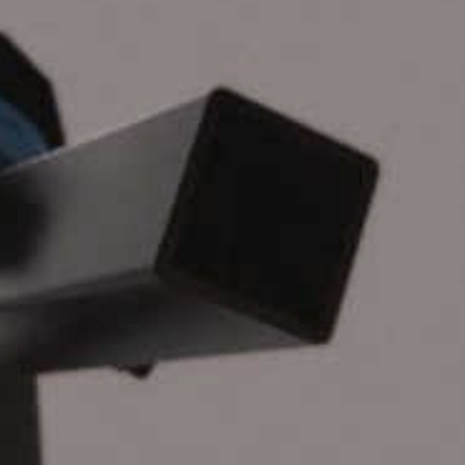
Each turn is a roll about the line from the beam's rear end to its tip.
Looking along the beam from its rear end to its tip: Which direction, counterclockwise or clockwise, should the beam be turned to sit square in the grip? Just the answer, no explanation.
counterclockwise
